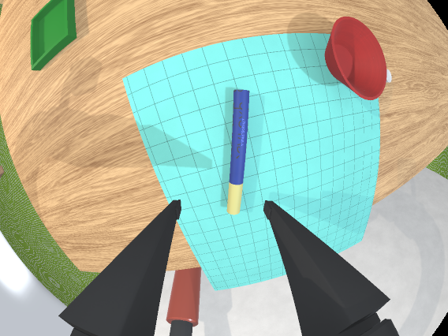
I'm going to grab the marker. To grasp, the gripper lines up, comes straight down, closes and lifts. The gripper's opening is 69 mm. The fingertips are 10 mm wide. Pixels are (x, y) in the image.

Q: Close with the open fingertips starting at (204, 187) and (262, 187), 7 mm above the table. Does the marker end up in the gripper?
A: Yes.
